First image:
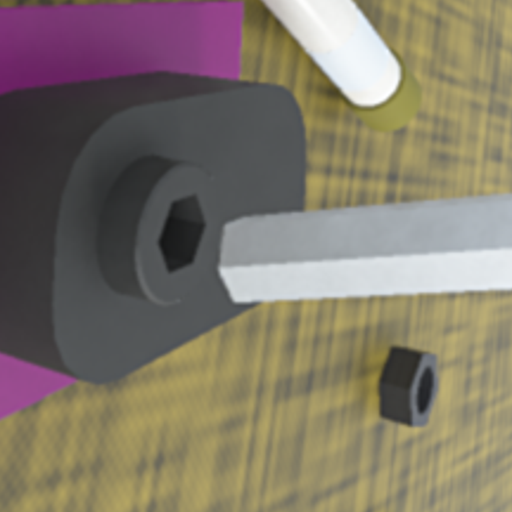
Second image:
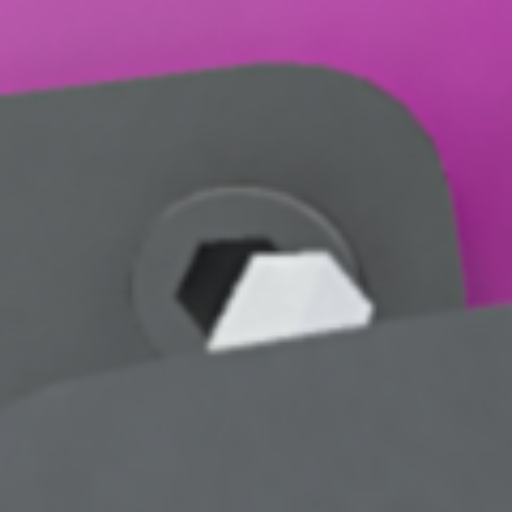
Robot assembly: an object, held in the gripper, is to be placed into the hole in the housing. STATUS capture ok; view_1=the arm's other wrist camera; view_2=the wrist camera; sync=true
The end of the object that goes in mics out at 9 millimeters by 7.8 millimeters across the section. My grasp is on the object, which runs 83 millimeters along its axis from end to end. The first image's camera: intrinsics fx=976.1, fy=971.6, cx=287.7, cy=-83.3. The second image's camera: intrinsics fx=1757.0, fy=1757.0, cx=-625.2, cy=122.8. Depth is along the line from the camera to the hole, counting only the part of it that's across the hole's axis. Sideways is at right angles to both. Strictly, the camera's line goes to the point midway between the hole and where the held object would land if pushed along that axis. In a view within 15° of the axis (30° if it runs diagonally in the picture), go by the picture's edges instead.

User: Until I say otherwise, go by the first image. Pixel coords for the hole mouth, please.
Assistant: (182, 233)
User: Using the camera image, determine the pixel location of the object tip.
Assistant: (235, 258)
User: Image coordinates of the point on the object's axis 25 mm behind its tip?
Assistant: (464, 242)
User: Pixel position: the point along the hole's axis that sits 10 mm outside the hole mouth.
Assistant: (256, 249)
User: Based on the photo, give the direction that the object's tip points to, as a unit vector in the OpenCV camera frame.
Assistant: [-0.89, 0.20, 0.40]
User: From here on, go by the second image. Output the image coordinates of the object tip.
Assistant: (298, 305)
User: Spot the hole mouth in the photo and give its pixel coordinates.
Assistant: (240, 292)
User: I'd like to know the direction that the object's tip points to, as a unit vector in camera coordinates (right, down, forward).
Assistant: [0.55, -0.26, 0.79]
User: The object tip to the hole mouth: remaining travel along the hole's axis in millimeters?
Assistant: 10.2 mm
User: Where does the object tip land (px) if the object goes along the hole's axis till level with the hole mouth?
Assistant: (307, 289)
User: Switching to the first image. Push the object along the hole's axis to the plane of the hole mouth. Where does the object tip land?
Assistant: (158, 241)
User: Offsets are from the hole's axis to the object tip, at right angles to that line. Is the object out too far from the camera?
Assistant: No
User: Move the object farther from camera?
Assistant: Yes
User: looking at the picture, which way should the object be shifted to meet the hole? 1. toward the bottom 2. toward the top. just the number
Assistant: 2
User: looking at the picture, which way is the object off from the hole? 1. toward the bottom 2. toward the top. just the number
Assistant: 1
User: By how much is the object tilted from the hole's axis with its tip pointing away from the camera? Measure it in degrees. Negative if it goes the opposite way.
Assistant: -1
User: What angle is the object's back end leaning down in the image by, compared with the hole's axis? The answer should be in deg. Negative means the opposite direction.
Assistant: -14
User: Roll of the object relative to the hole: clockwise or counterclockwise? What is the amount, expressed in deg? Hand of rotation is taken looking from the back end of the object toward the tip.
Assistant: clockwise, 2°
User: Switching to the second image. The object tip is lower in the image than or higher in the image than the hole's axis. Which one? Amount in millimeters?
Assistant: higher, 0.5 mm
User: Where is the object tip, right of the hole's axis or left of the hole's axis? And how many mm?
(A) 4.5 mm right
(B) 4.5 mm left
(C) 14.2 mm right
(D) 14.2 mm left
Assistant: A
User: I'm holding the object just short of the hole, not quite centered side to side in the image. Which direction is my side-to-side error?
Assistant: Rightward.
